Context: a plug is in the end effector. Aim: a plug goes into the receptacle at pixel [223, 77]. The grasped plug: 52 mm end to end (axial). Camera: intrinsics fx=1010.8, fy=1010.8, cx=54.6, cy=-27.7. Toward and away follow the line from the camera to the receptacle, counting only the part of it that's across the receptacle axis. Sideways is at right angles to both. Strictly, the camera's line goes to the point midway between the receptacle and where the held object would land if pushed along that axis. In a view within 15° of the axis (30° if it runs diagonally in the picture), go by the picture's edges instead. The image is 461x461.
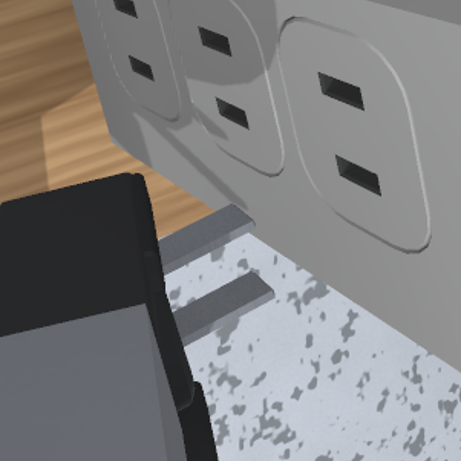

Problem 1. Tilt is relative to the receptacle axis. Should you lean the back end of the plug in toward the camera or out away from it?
toward
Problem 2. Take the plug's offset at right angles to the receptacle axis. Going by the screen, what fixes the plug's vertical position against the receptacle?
Bring it higher
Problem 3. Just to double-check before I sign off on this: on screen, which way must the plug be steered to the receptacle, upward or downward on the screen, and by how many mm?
Upward, 25.1 mm
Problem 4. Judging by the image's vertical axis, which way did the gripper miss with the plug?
Down
